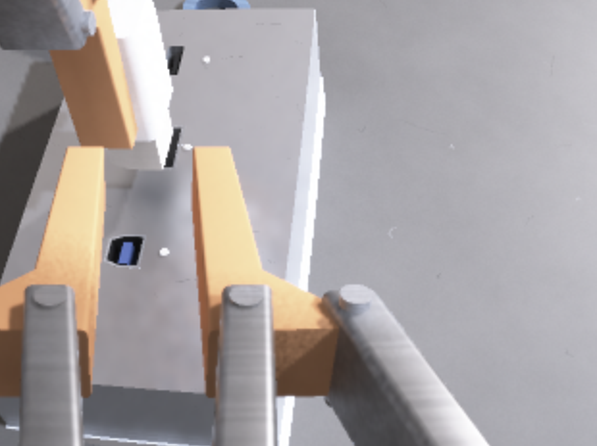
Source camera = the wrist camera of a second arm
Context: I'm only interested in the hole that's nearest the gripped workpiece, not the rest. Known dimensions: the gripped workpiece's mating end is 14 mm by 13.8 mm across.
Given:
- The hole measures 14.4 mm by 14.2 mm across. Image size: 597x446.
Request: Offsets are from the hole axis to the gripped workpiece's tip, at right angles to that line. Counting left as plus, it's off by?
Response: 3 mm

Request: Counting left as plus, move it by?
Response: -3 mm

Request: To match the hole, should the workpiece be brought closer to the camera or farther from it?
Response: Farther

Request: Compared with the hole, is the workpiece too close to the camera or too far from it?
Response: Too close
